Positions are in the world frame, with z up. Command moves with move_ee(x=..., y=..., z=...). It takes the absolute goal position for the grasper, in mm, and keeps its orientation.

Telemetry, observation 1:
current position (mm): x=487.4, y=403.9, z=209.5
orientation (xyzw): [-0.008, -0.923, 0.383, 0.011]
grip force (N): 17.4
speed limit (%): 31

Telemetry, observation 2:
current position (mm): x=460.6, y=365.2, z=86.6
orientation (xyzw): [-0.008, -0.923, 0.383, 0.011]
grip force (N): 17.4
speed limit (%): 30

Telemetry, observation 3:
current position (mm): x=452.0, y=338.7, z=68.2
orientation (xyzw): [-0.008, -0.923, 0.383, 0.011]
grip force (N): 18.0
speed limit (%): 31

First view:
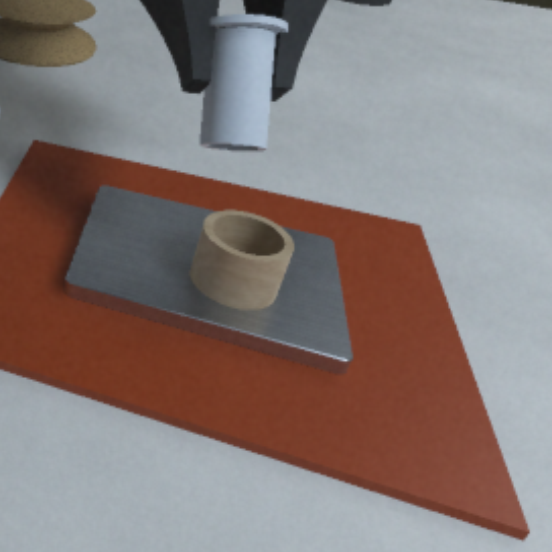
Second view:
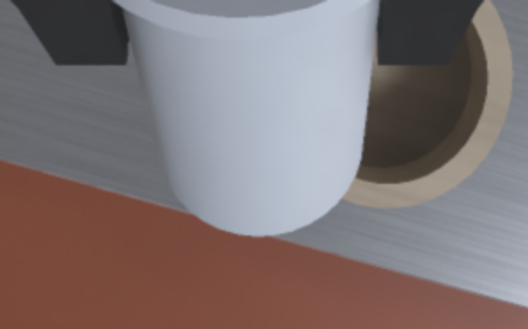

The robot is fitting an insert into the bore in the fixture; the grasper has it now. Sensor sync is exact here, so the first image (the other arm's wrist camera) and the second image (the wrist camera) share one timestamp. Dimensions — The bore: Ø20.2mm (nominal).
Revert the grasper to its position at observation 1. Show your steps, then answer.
Now at x=452.0, y=338.7, z=68.2
Move by x=35.4, y=65.2, z=141.3
x: 452.0 + 35.4 = 487.4
y: 338.7 + 65.2 = 403.9
z: 68.2 + 141.3 = 209.5
So: move_ee(x=487.4, y=403.9, z=209.5)
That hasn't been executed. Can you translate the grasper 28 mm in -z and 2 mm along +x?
move_ee(x=454.0, y=338.7, z=40.2)
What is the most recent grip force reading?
18.0 N
